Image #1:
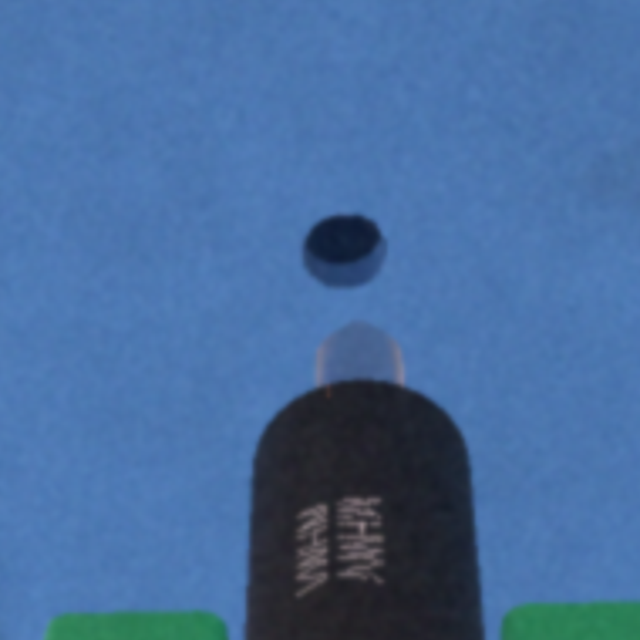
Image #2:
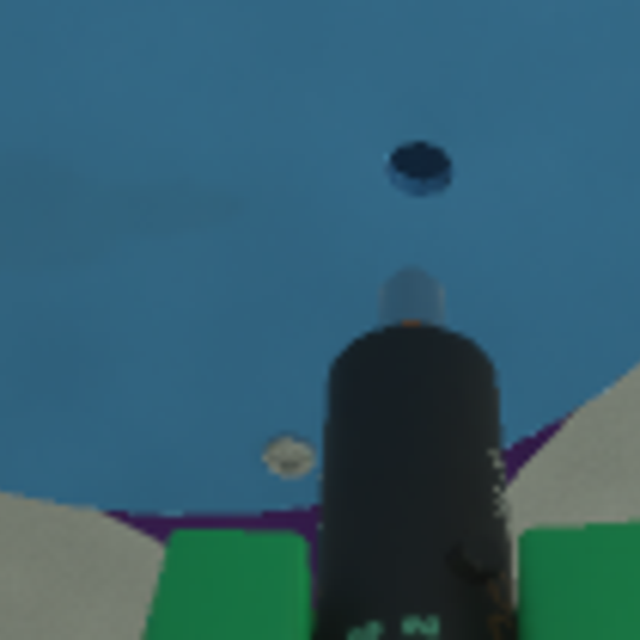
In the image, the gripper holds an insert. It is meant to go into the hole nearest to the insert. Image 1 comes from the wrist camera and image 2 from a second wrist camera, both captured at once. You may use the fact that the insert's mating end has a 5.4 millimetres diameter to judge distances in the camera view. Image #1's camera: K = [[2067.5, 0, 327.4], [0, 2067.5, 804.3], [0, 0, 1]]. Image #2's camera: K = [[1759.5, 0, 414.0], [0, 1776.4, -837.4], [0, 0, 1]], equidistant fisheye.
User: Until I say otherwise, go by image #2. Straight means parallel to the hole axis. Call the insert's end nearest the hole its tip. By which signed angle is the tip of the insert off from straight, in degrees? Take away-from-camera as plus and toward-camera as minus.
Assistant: -2°

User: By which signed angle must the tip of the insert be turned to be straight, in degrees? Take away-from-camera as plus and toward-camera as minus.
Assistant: +2°

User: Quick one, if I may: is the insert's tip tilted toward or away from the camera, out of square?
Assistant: Toward

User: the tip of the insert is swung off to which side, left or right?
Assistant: left

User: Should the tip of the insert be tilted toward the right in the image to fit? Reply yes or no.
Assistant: yes

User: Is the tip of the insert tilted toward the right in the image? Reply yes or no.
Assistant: no

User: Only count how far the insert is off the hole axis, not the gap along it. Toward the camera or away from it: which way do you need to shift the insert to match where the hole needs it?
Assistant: Toward

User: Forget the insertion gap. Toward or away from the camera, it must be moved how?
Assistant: Toward the camera

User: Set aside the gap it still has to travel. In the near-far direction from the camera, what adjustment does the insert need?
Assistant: Move it nearer the camera.
